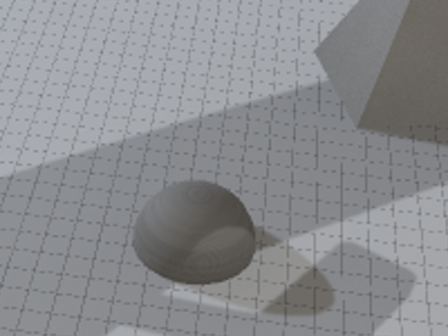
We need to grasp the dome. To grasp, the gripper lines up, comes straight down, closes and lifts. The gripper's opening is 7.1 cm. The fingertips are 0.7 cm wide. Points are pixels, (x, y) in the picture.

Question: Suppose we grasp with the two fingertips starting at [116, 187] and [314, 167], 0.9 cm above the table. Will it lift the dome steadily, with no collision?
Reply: No
